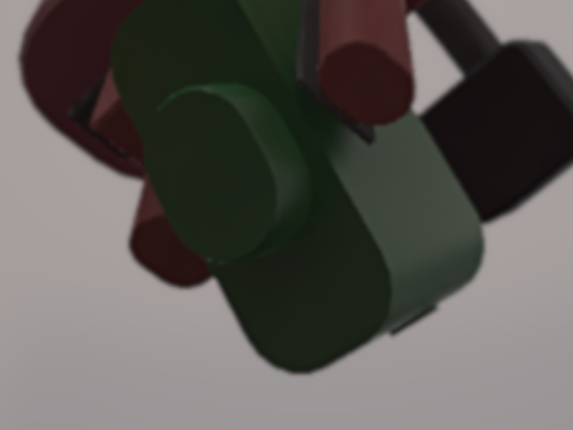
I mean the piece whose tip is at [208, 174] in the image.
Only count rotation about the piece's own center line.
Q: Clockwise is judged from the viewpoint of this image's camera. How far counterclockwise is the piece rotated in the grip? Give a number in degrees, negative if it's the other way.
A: -6
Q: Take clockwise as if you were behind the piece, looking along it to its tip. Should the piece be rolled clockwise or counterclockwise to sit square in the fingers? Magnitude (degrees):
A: 6 degrees clockwise
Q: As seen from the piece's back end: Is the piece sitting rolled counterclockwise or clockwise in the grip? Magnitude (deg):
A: 6 degrees counterclockwise
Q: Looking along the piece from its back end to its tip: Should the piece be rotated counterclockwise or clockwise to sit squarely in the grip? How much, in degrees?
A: 6 degrees clockwise
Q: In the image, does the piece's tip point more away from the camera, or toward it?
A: Toward
